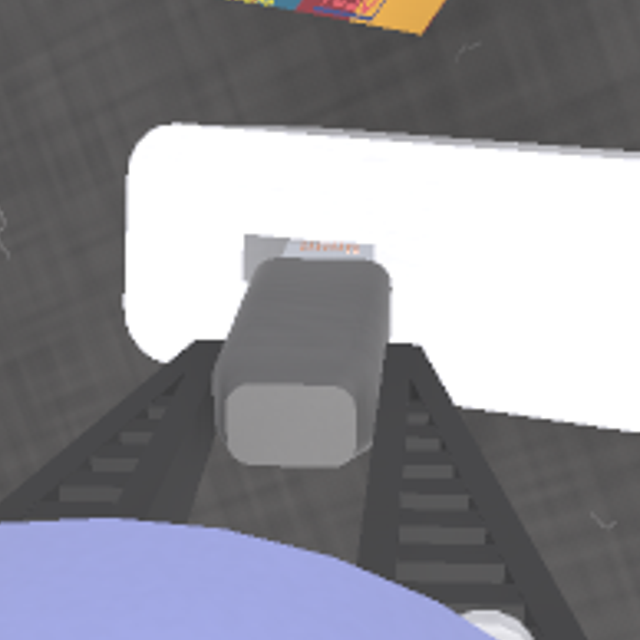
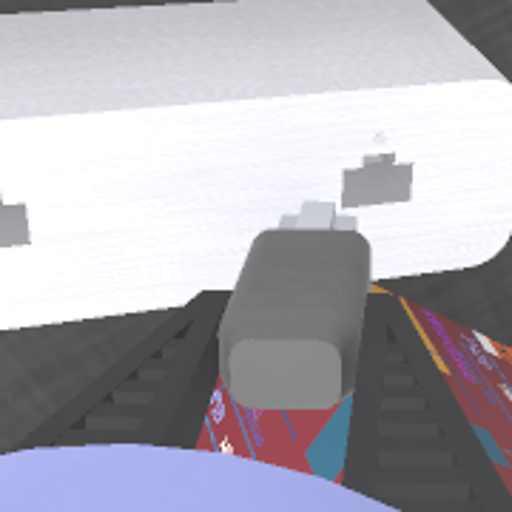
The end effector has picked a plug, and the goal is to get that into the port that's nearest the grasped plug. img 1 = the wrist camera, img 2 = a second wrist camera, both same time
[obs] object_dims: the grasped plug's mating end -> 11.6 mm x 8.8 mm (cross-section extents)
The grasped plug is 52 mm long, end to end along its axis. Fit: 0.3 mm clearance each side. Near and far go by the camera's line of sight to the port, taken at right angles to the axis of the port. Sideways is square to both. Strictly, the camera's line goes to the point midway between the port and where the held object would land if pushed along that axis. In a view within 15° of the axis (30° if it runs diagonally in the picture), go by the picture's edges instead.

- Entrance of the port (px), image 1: (280, 262)
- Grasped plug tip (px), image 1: (331, 265)
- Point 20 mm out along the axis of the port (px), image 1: (211, 274)
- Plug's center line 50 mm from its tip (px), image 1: (293, 418)
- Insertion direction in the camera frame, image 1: [0.36, -0.15, 0.92]
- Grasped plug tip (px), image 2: (319, 234)
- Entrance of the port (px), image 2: (377, 185)
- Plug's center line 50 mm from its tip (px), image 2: (287, 368)
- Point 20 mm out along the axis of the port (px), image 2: (418, 245)
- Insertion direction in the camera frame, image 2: [-0.33, -0.54, 0.78]
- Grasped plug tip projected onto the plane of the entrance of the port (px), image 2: (301, 203)
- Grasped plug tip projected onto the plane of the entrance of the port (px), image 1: (362, 259)
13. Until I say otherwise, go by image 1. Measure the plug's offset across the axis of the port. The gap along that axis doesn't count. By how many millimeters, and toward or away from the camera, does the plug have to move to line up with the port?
12.9 mm away from the camera.
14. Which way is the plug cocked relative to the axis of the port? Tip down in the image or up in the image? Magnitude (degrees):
Up, 17°
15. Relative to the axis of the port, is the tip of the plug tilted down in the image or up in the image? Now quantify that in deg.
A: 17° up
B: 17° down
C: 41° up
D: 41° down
A
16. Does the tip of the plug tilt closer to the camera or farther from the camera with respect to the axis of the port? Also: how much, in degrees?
Farther, 17°
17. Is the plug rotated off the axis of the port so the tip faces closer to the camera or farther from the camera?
Farther
